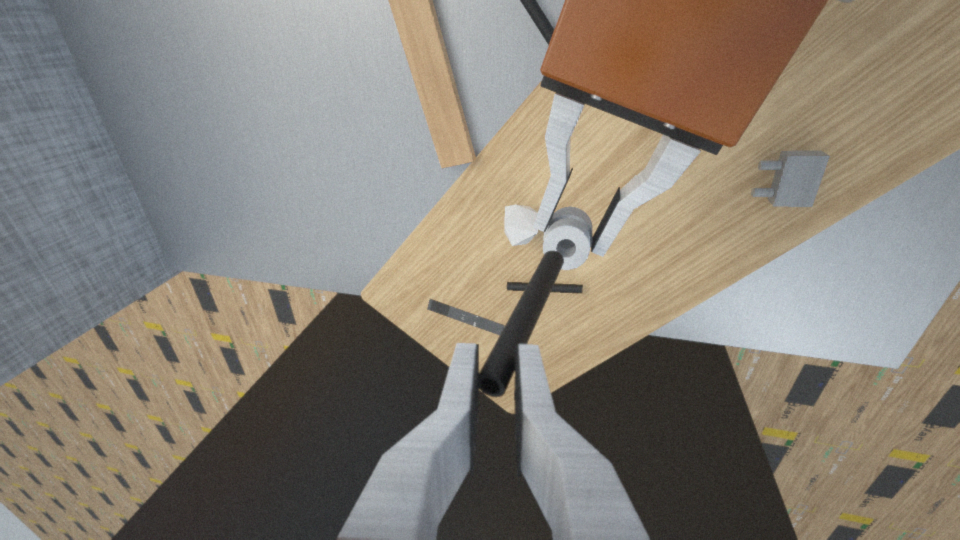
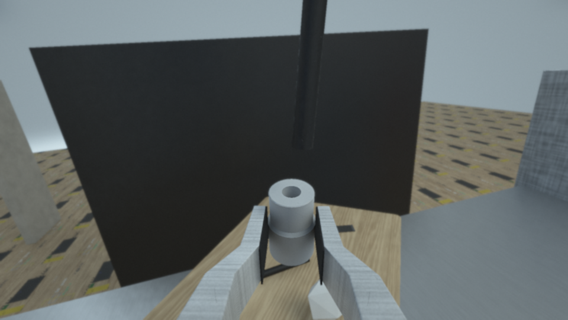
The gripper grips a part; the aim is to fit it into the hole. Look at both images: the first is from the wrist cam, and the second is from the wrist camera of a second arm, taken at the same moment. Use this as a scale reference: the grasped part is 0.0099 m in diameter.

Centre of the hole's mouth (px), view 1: (566, 248)
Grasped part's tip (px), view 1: (553, 259)
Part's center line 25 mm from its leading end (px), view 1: (539, 288)
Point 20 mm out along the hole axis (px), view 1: (564, 260)
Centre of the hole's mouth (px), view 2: (291, 191)
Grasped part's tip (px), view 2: (302, 147)
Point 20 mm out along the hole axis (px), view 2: (291, 158)
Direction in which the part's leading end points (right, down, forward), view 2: [-0.06, 0.96, 0.29]
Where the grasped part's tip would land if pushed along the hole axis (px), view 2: (301, 192)
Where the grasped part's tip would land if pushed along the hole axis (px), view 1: (557, 243)
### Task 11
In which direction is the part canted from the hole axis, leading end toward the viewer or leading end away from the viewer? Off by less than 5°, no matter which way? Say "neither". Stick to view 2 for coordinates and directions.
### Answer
Toward
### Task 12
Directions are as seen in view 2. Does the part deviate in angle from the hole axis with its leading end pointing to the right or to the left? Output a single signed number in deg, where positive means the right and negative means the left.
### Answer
-4
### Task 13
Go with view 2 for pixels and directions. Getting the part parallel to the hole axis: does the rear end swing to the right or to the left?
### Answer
Left
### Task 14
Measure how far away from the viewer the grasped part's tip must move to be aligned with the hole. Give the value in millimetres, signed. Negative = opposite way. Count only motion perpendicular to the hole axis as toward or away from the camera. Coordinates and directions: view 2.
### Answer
0.3
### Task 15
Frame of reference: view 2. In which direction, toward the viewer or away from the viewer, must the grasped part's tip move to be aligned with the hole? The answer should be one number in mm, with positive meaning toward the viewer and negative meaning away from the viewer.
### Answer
-0.3
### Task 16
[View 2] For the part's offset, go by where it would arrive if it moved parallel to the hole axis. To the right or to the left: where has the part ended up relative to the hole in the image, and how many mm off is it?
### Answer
To the right, 5.1 mm
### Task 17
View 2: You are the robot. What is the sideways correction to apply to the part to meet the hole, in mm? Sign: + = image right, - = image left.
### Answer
-5.1 mm
